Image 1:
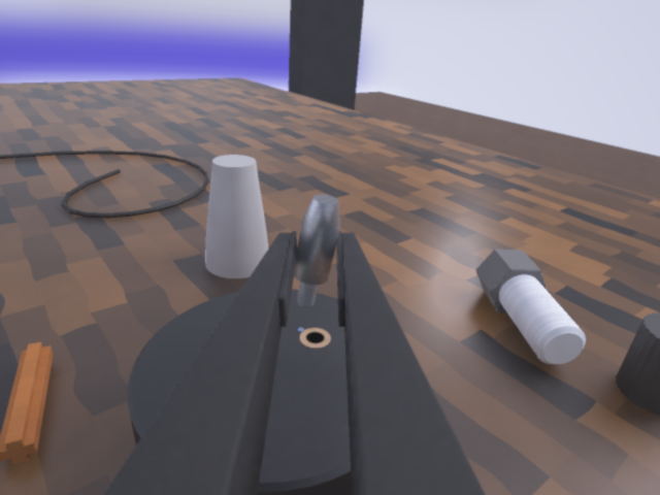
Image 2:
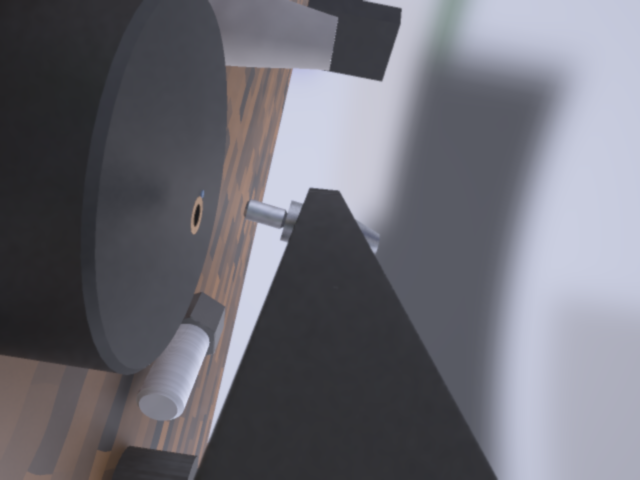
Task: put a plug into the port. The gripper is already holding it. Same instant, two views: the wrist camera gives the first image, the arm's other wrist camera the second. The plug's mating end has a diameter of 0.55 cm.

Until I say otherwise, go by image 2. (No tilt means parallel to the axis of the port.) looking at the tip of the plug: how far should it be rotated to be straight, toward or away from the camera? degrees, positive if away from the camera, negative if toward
+3°

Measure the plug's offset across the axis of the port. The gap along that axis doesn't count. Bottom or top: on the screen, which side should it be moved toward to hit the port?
bottom

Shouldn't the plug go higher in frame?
No

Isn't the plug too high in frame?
Yes

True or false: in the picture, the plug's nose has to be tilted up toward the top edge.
False

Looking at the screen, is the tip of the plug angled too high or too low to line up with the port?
Too high

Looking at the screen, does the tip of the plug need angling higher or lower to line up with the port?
Lower
